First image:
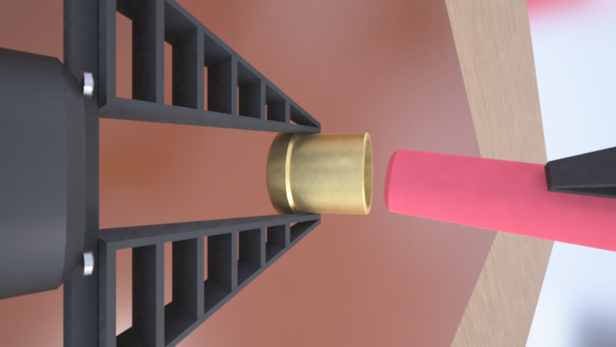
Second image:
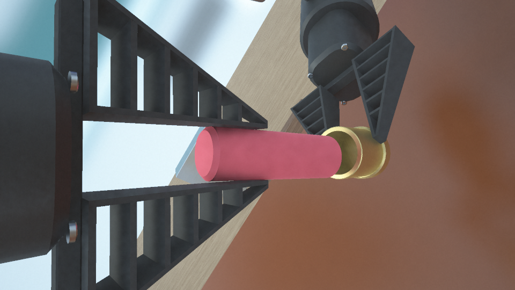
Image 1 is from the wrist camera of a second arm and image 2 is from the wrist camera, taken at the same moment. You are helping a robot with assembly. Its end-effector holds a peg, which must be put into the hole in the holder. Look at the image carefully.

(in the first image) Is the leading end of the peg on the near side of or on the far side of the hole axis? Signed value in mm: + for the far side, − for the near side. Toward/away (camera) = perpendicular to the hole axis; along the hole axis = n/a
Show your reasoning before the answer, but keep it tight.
The first image: tip at (389, 179), hole at (368, 173)
The second image: tip at (327, 156), hole at (337, 152)
Let g be the gap along the axis, d the offset away from the first image's camera, and s the offset downward in the first image
s ≈ 2.2 mm
In the first image it looks 7.7 mm out along the axis: 0.99 g + 0.12 d = 7.7
In the second image it looks 2.2 mm across the axis (down is positive): 0.9 d + 0.43 s = 2.2
Solving: g = 7.6 mm, d = 1.4 mm
Final answer: 1.4
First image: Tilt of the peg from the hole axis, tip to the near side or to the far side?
Far side
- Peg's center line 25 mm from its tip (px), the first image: (463, 189)
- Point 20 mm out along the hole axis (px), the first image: (425, 173)
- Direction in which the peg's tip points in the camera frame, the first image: [-0.92, -0.14, 0.38]
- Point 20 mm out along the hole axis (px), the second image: (316, 152)
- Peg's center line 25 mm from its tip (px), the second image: (293, 155)
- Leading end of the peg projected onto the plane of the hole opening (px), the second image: (334, 156)
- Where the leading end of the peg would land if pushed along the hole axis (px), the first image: (369, 179)
